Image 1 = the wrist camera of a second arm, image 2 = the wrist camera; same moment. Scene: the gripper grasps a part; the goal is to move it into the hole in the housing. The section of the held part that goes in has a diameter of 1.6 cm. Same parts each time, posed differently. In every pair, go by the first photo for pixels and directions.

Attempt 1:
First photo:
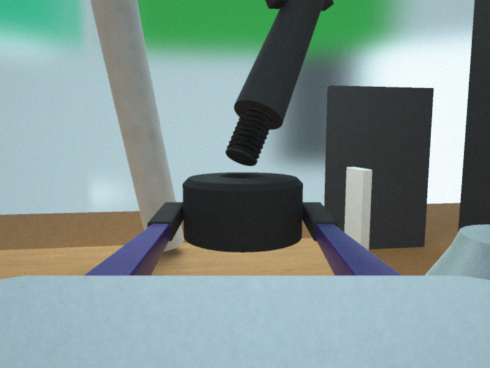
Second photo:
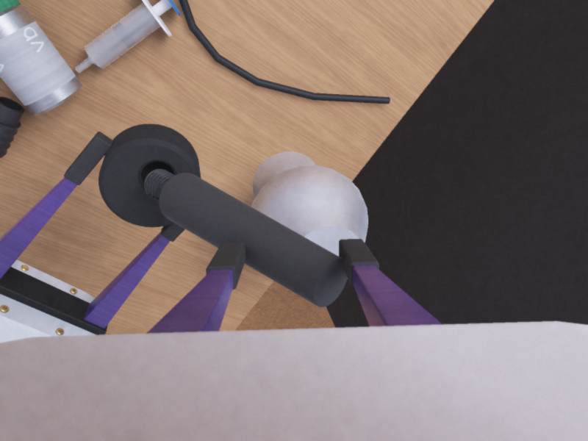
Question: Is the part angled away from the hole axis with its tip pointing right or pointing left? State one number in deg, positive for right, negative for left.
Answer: -21

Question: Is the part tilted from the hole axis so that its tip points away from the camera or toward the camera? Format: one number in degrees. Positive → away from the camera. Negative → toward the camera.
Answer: -24
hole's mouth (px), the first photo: (241, 175)
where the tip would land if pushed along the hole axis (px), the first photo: (240, 175)

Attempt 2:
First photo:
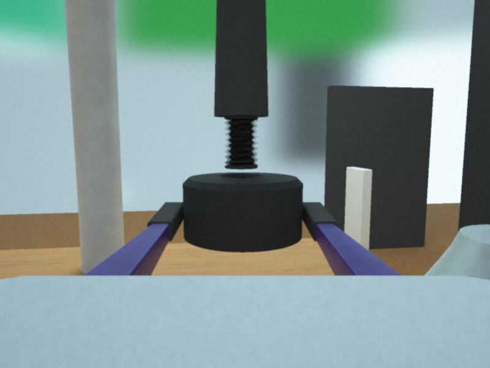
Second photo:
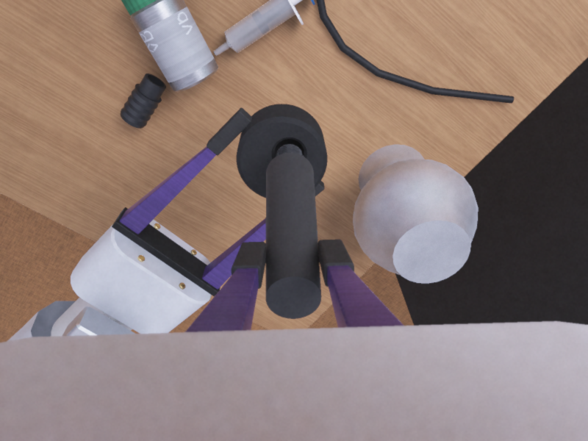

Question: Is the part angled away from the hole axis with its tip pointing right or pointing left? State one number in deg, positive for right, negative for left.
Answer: 0

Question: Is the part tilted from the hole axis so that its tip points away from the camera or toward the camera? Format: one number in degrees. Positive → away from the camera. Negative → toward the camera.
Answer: 0
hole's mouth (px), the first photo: (241, 175)
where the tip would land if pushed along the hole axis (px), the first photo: (241, 175)

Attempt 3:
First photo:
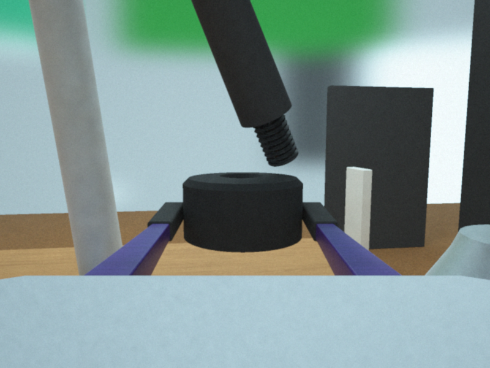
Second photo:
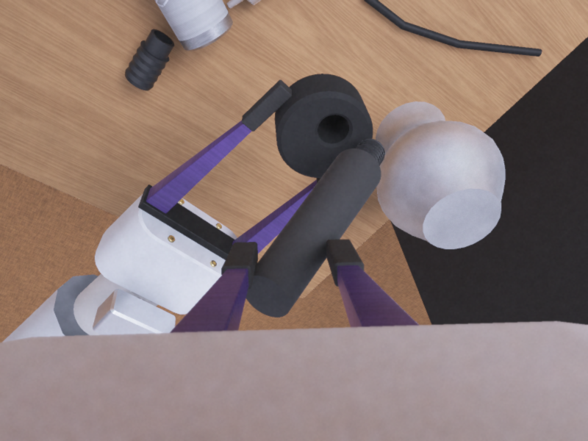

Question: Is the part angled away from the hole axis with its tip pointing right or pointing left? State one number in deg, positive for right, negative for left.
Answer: 22

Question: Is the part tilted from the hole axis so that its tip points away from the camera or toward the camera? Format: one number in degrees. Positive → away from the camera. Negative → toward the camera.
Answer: 21
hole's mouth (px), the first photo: (241, 175)
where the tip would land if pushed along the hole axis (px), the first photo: (283, 174)

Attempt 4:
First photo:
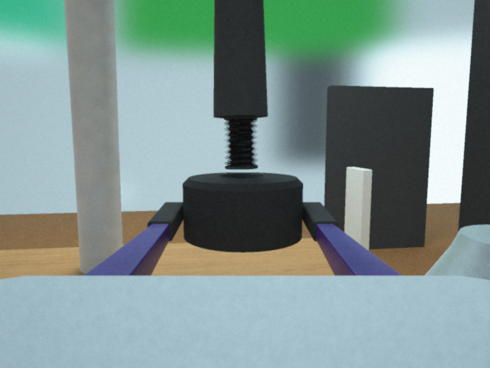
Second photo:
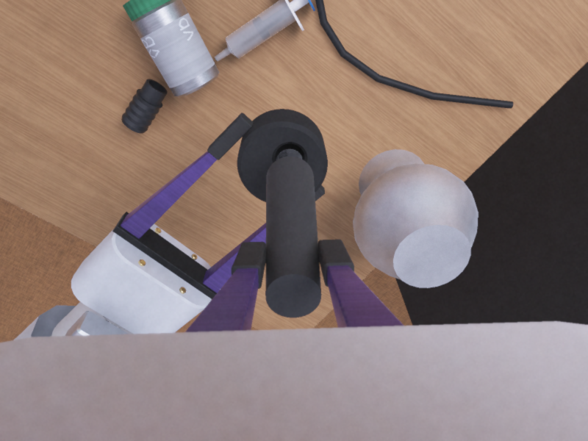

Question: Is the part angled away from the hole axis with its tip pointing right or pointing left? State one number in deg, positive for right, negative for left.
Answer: 1

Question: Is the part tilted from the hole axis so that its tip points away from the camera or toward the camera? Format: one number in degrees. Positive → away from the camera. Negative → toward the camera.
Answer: -1
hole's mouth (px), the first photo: (241, 175)
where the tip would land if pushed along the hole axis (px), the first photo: (241, 175)

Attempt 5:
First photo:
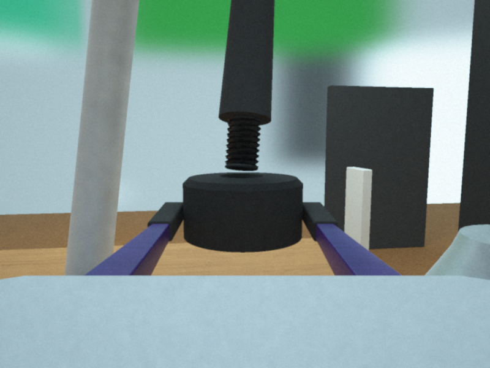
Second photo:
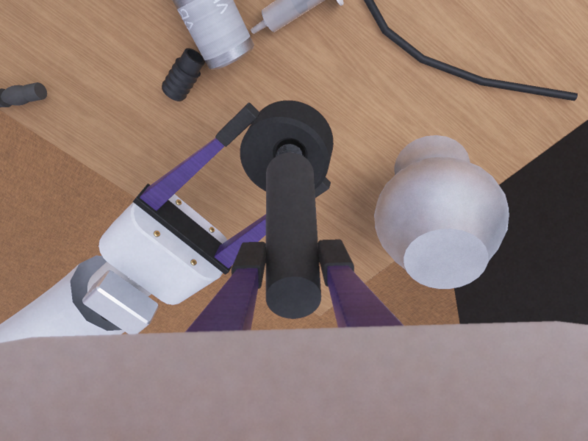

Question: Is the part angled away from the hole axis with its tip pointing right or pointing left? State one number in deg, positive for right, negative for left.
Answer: -4

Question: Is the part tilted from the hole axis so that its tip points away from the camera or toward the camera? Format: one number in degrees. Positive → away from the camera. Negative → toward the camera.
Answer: -12
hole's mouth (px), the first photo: (241, 175)
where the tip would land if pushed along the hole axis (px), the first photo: (241, 175)
